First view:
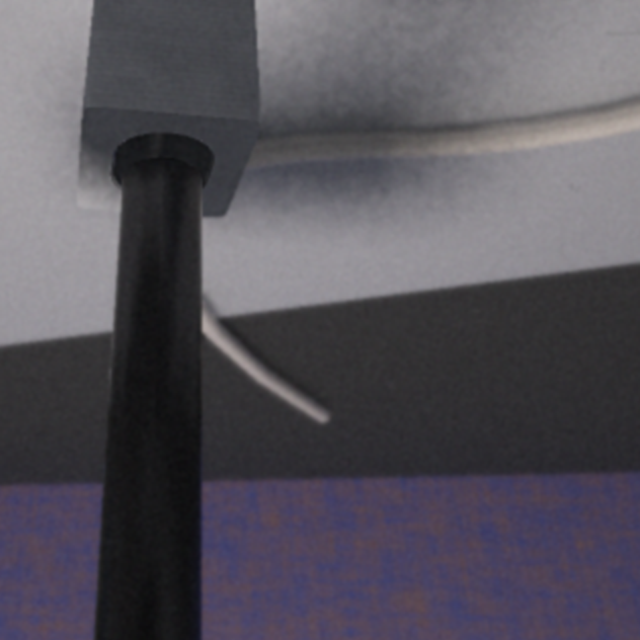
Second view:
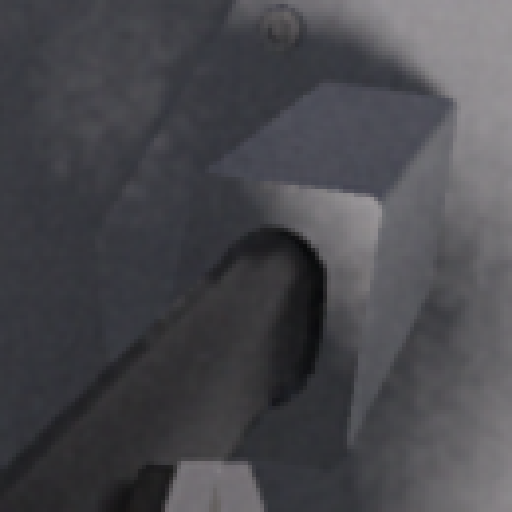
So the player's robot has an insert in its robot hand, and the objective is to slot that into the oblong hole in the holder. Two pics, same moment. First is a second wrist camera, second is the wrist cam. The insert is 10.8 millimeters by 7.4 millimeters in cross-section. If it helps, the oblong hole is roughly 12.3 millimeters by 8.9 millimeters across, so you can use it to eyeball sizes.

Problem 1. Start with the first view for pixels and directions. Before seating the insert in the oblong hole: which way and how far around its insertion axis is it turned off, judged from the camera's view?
counterclockwise 6°

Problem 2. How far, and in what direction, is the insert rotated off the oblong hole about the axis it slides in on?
6 degrees counterclockwise

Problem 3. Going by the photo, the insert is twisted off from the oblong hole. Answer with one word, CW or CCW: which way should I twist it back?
CW

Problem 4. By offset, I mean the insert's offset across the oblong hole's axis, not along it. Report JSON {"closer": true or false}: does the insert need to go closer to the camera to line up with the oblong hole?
{"closer": true}

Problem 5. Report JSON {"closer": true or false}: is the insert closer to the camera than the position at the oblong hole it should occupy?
{"closer": false}
